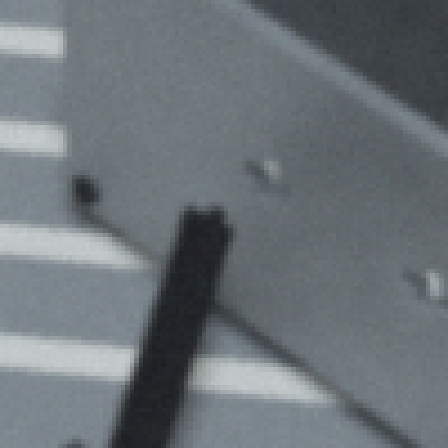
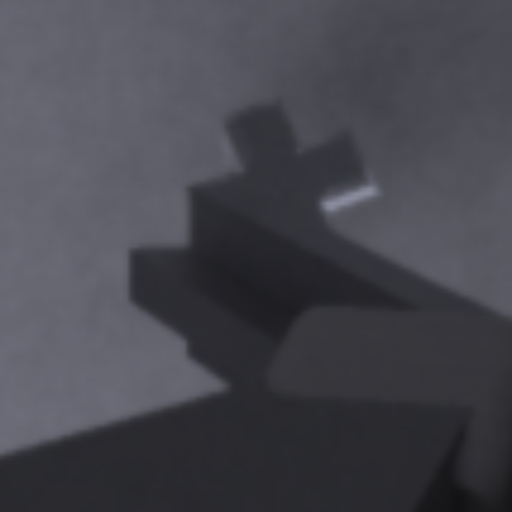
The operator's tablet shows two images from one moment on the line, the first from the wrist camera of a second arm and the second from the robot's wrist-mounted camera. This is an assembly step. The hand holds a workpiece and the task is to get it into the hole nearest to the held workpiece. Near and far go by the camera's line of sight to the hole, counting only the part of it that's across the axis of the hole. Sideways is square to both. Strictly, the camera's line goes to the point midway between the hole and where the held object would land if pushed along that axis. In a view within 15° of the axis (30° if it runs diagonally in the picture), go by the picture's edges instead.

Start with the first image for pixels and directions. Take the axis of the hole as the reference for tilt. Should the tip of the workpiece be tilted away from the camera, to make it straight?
No
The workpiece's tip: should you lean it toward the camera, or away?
toward
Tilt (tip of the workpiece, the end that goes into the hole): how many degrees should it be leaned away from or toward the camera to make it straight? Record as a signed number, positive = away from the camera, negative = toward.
-12°
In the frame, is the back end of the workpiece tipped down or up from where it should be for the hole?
down
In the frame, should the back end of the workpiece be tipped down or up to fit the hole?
up
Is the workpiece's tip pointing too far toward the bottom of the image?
No
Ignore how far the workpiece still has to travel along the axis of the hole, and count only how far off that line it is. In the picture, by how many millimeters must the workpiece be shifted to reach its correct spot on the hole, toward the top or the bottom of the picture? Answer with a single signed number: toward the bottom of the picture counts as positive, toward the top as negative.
+1 mm
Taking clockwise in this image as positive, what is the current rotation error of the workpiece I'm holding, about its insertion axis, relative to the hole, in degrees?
+24°
